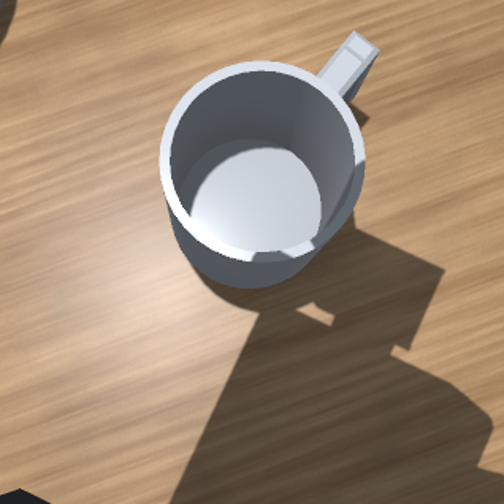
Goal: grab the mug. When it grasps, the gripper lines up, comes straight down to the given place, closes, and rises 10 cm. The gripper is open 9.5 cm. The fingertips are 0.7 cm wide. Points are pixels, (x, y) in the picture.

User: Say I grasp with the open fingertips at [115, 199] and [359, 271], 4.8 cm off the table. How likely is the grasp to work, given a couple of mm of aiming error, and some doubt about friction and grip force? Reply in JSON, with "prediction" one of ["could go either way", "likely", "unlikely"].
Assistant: {"prediction": "could go either way"}
